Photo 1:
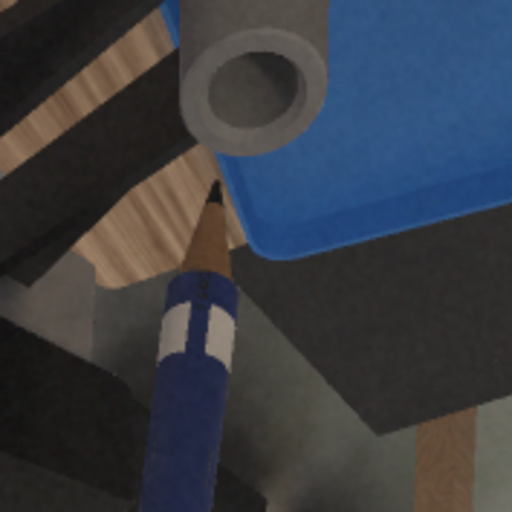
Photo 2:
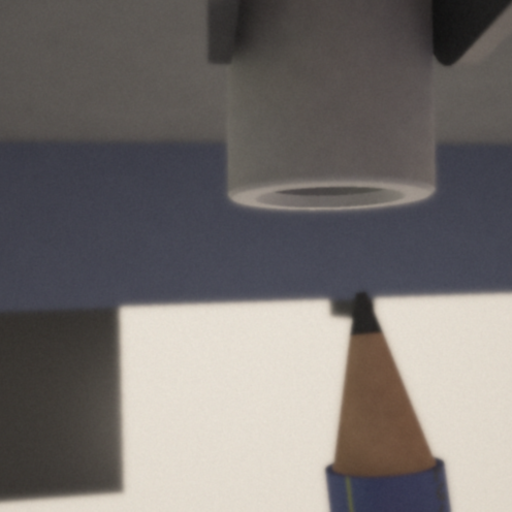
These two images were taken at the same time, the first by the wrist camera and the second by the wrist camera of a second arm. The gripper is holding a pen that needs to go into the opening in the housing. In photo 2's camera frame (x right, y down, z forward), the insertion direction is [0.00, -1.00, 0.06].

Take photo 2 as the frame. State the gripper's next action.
Swing the pen's rear end 6° to the left and 3° away from the viewer, pivoting on its leading end. Shift the pen 0.0029 m to the left and 0.0041 m away from the viewer. Then push it straight in.
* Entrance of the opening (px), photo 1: [252, 100]
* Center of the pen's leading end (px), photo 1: [216, 182]
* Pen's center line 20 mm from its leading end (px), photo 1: [198, 330]
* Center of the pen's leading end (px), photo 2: [360, 292]
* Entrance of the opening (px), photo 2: [328, 198]
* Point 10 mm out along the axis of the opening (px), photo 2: [330, 300]
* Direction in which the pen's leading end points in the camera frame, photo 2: [-0.10, -0.99, 0.14]
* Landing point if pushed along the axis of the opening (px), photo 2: [359, 191]
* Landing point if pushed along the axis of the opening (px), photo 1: [217, 112]
